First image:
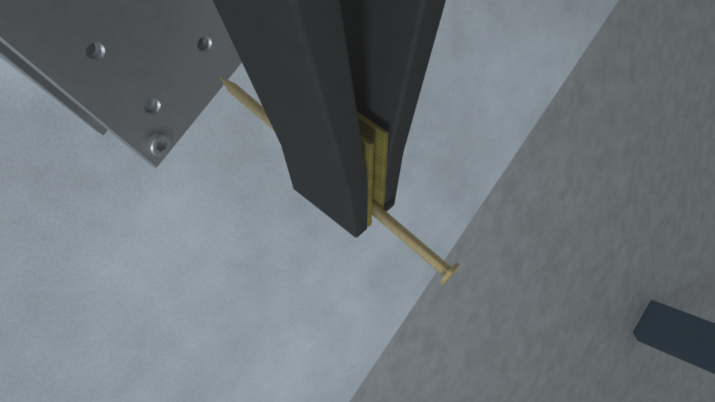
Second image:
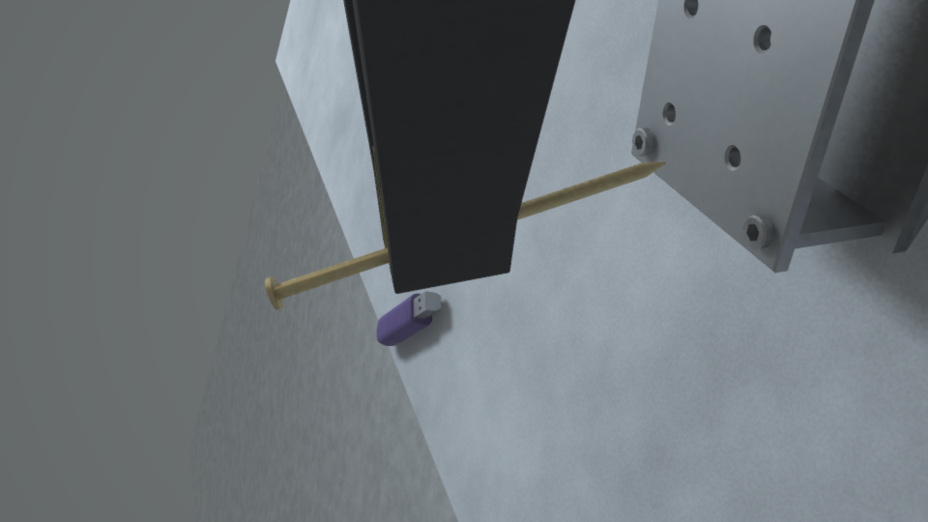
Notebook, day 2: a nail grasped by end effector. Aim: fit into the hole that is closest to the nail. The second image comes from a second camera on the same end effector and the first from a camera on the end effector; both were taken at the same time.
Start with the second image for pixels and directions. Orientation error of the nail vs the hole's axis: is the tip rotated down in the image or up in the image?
up
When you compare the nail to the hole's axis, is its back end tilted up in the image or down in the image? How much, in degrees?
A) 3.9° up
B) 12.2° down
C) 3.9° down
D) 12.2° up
B
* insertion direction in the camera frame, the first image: [-0.76, -0.40, 0.51]
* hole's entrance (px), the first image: (204, 44)
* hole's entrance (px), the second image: (732, 157)
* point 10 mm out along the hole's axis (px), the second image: (686, 162)
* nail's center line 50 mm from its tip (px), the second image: (414, 246)
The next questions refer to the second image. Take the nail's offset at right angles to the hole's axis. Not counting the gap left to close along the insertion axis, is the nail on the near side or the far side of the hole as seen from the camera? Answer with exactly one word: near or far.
far
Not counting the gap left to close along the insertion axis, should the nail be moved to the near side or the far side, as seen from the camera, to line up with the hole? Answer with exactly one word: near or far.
near
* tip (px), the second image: (665, 162)
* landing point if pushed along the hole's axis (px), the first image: (196, 66)
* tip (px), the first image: (220, 78)
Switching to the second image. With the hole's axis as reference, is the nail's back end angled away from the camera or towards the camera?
away
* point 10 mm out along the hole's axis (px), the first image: (228, 54)
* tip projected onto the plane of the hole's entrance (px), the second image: (711, 157)
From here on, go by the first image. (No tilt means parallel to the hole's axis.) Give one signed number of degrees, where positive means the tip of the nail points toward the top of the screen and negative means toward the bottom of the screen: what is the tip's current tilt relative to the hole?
14.4
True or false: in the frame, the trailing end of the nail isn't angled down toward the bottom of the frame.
False
